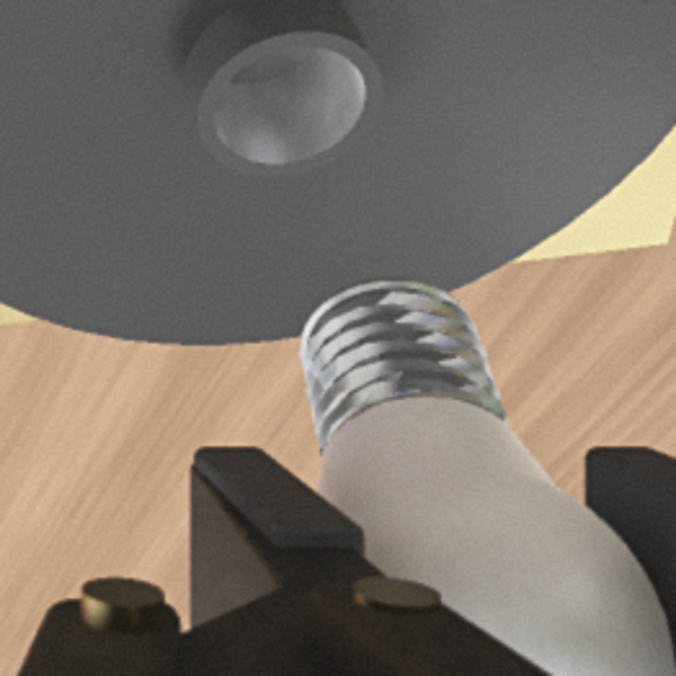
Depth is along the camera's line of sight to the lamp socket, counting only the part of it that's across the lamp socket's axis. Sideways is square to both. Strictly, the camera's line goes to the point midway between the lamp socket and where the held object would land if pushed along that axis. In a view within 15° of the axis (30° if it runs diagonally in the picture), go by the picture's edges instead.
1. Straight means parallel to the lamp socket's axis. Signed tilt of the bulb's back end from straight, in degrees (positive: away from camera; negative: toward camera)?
-8°
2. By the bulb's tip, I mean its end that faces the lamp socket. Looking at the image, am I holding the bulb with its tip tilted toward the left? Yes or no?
No
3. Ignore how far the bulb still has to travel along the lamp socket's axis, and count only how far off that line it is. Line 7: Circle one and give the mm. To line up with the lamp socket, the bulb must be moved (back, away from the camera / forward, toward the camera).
Forward, toward the camera, 1 mm
